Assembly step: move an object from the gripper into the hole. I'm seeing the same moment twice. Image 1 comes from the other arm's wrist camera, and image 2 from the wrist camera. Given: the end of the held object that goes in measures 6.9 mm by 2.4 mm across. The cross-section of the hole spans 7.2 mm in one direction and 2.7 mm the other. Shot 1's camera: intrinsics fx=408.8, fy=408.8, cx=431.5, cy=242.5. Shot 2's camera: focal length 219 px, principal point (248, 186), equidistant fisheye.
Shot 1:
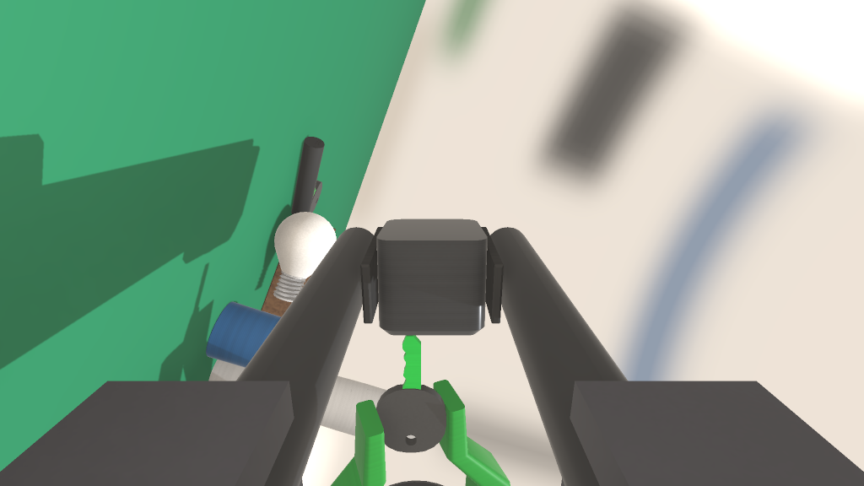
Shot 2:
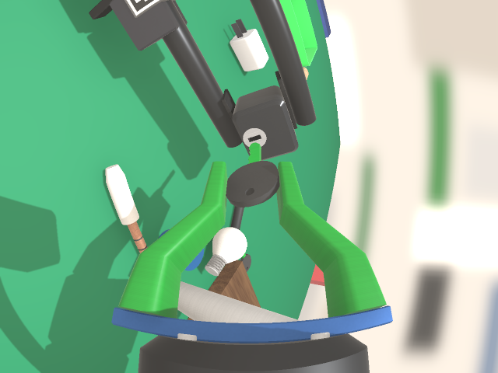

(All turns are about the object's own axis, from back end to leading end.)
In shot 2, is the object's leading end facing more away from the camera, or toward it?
Away
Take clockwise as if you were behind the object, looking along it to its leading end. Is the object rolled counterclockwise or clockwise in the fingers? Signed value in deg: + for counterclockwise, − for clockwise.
22
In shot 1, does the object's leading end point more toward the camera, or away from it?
Toward
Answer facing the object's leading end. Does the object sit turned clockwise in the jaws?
Yes
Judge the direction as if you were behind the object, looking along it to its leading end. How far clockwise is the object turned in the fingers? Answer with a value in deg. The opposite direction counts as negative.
-22
